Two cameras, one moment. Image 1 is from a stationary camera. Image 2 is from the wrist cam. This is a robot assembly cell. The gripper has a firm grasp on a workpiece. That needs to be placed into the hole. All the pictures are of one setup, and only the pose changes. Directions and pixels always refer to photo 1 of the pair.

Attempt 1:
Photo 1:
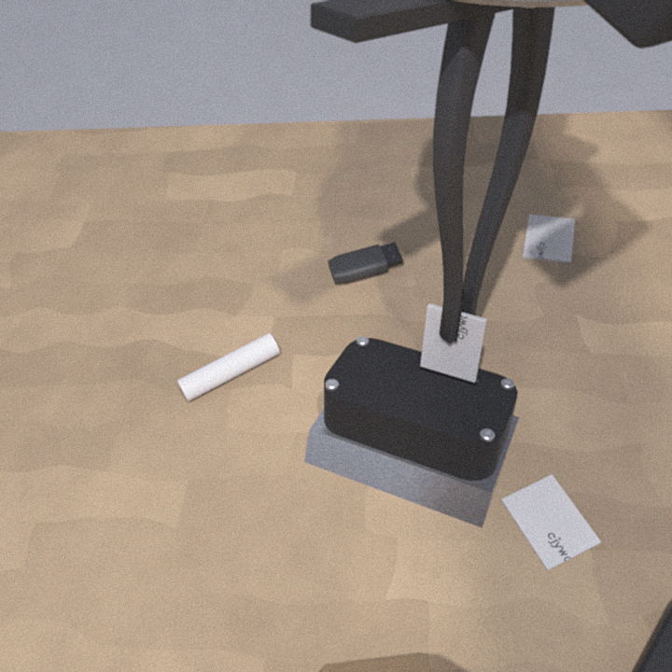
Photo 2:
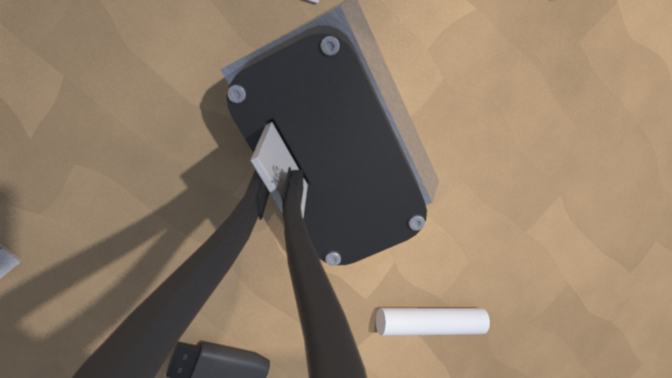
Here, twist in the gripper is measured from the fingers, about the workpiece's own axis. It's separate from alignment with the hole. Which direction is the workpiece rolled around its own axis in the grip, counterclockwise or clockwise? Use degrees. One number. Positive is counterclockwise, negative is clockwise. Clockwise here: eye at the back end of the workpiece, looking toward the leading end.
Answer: 27
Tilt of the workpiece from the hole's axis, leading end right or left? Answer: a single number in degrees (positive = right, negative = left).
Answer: 0
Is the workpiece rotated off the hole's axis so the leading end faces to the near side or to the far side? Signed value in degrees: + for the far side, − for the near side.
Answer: 0
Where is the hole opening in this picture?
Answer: [448, 374]

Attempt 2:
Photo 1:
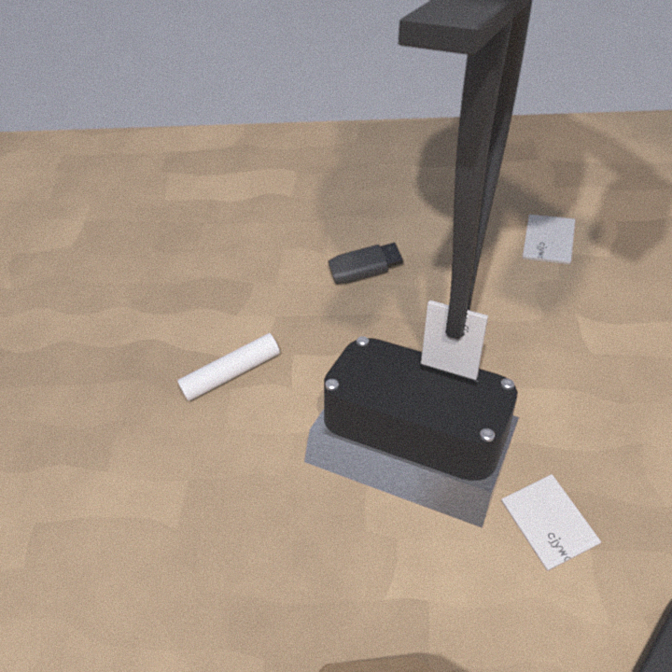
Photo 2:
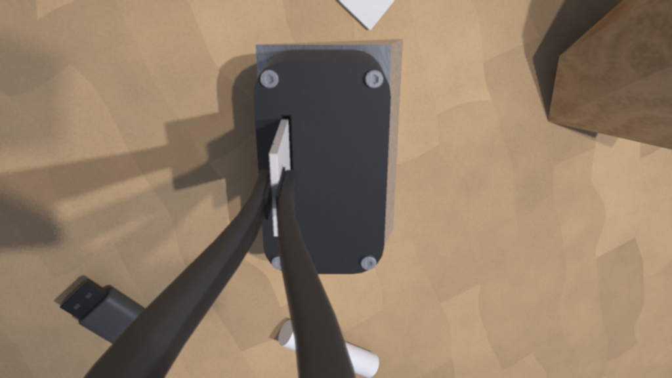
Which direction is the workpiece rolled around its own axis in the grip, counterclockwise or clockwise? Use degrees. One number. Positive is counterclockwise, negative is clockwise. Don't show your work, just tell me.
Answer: 0
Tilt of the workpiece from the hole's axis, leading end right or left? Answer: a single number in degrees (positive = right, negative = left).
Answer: 0
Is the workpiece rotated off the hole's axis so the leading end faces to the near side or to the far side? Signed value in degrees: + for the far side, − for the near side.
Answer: 0
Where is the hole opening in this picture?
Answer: [448, 374]

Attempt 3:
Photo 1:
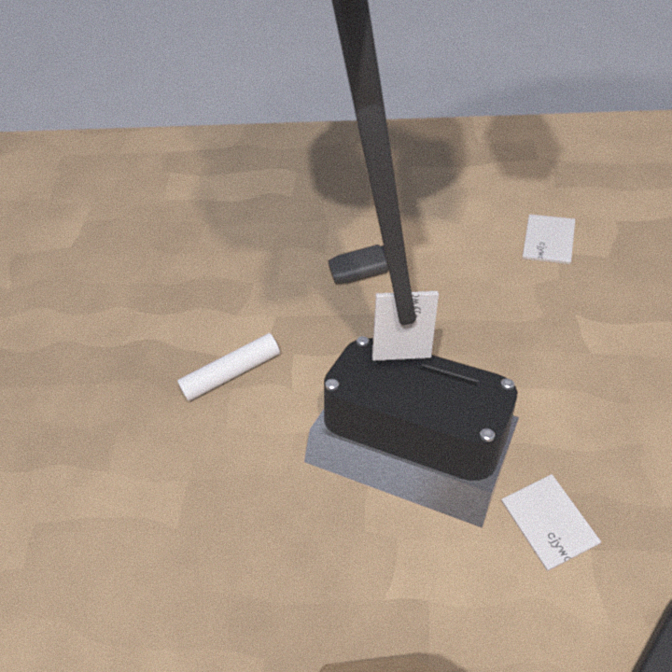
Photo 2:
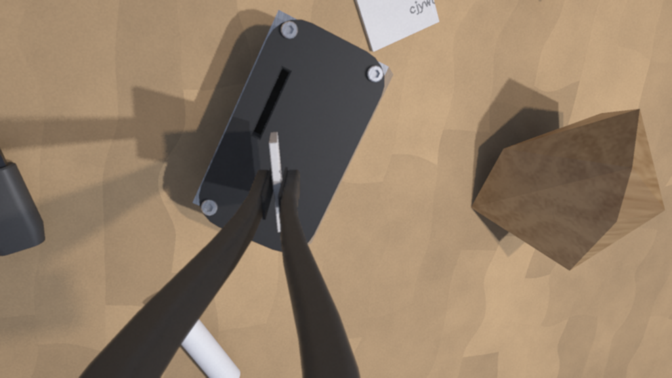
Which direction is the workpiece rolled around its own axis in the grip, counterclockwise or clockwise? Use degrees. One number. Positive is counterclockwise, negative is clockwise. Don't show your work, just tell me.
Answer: 4
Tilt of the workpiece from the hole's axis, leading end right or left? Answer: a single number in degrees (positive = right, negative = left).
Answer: 0
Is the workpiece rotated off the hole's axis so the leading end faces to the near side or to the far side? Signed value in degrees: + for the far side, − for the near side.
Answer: 0
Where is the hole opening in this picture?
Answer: [448, 374]
